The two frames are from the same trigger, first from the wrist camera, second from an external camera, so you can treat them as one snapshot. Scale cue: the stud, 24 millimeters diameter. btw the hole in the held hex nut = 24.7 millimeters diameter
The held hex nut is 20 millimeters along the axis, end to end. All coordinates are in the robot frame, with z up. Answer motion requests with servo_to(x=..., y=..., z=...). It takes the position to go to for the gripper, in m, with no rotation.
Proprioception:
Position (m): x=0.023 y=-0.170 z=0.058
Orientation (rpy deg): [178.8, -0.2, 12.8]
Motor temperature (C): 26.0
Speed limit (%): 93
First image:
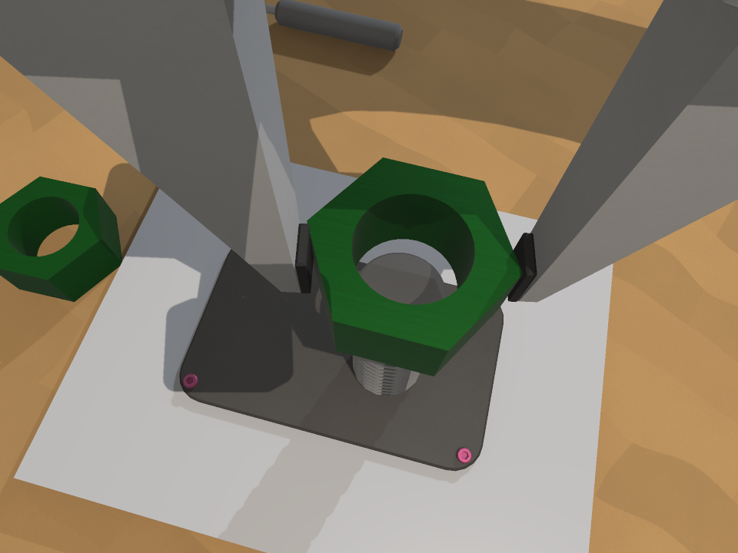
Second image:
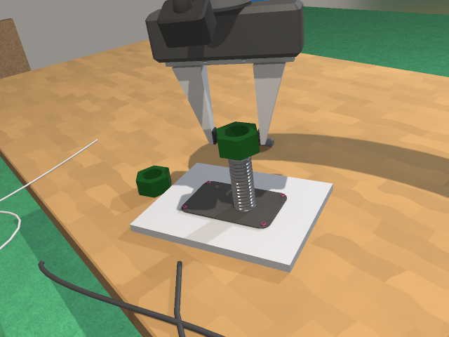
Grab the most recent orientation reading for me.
[178.8, -0.2, 12.8]

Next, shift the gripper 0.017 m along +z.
servo_to(x=0.023, y=-0.170, z=0.075)
